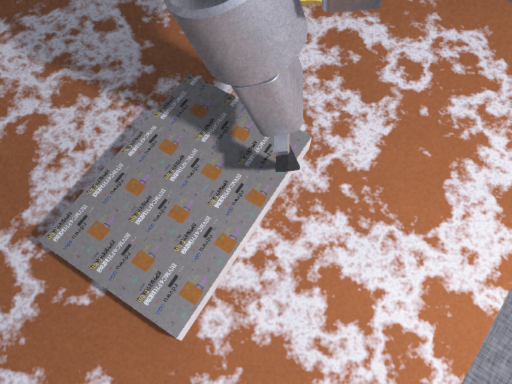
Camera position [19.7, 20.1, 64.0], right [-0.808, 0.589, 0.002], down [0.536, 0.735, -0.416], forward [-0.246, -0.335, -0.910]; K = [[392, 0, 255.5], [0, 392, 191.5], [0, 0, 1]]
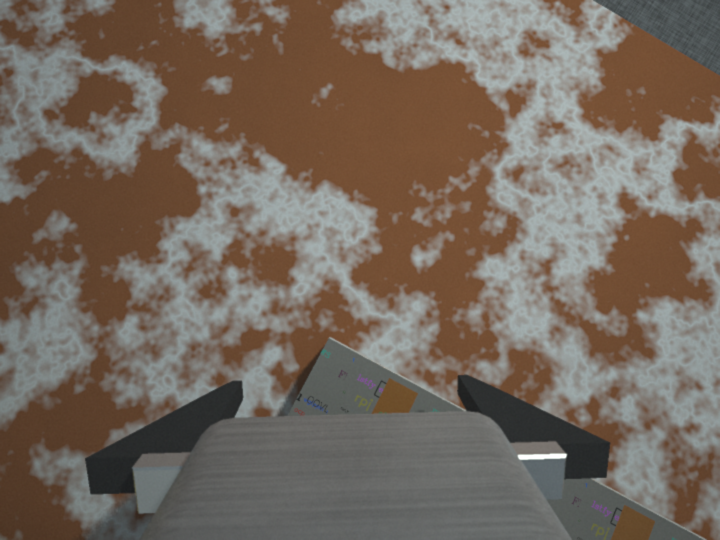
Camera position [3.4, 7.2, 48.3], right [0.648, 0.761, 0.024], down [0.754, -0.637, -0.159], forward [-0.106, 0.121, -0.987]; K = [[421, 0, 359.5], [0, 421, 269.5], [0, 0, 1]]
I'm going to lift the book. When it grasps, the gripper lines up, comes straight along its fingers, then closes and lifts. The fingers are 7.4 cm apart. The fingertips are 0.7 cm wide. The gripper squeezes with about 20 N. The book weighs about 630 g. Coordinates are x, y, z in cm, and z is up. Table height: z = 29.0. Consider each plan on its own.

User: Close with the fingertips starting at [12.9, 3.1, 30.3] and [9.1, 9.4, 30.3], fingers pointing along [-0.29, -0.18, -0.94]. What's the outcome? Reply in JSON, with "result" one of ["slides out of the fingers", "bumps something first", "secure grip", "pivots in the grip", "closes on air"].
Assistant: {"result": "bumps something first"}

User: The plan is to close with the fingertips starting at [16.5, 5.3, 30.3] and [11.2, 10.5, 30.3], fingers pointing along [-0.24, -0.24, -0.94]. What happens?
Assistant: A finger hits the book on the way in.
